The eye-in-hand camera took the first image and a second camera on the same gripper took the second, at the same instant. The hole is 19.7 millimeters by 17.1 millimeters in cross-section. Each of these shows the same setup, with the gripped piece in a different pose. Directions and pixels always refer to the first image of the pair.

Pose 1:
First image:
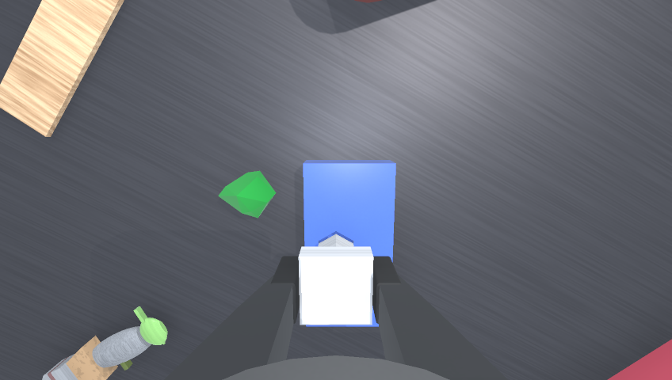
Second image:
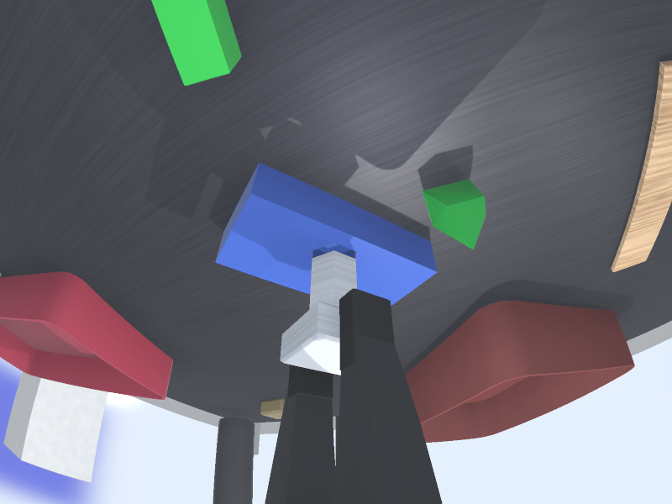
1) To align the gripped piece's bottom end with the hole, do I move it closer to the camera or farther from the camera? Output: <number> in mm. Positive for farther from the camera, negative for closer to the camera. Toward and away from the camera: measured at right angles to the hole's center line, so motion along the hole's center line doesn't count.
0.0
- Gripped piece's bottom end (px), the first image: [335, 253]

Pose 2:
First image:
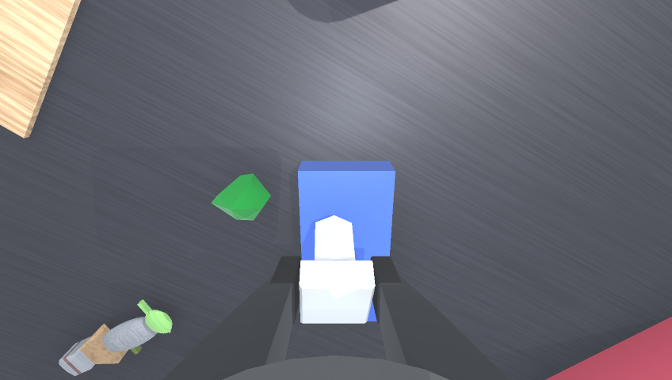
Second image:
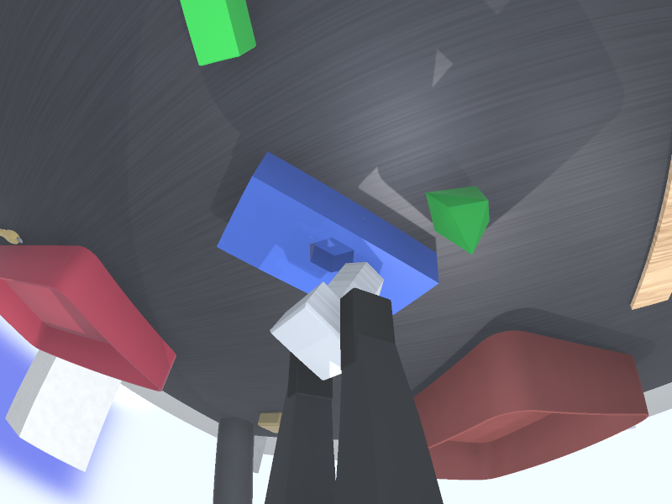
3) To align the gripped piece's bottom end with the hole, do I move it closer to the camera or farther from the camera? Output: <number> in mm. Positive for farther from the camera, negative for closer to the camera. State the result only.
15.4
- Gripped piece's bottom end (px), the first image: [333, 229]

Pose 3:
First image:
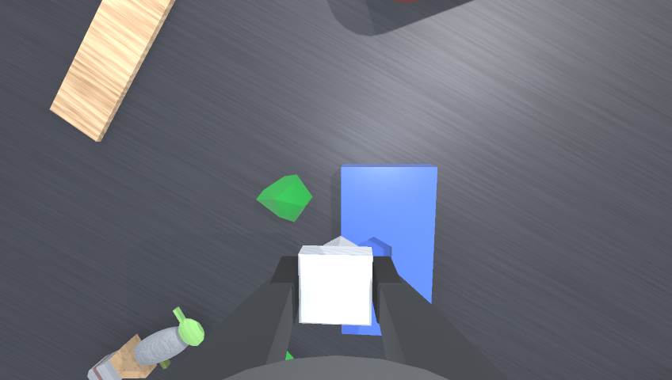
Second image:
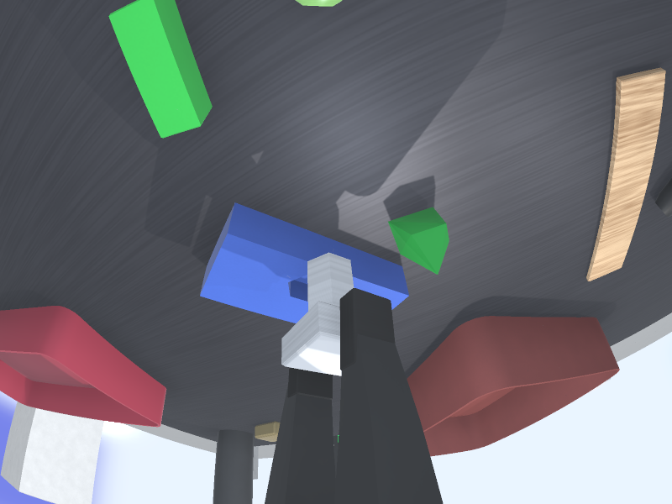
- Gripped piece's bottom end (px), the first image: [340, 255]

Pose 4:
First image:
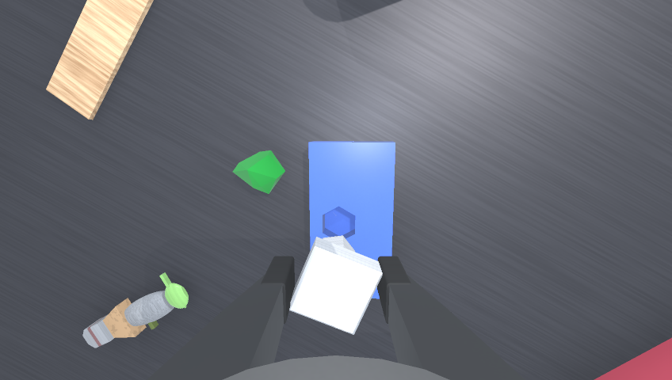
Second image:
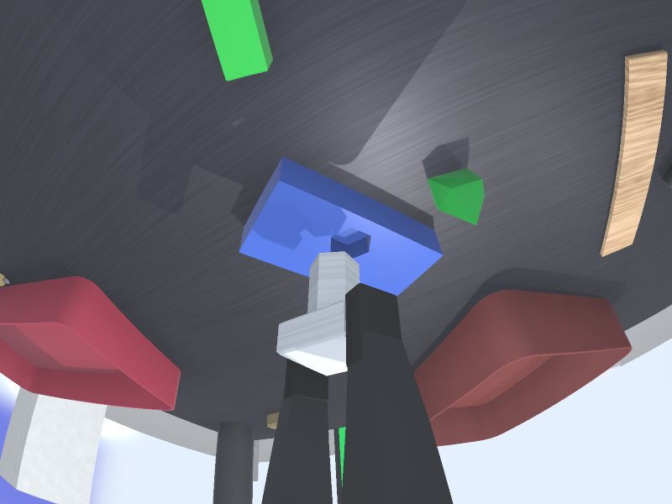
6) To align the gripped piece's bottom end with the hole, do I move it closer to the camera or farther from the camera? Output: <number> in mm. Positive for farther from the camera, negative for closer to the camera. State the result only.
-9.1
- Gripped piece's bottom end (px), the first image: [335, 253]

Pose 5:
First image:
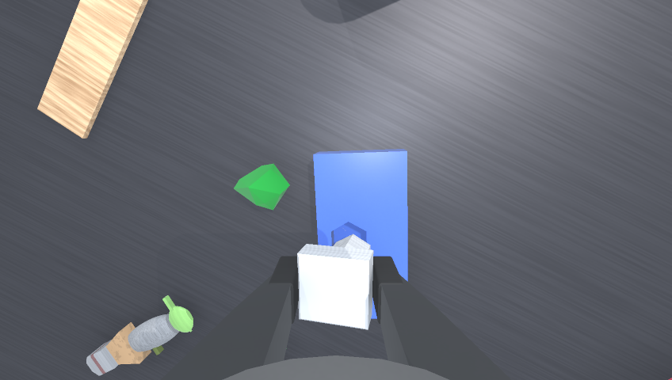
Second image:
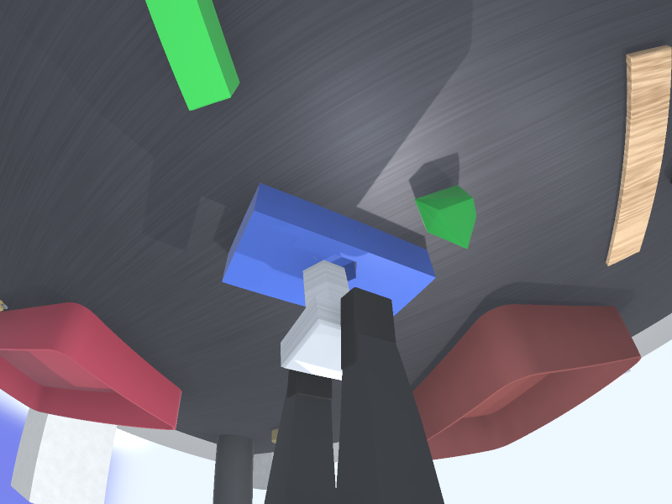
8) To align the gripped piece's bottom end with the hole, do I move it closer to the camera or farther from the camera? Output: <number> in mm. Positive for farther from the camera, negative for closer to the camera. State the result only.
-4.1
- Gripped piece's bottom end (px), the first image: [353, 253]
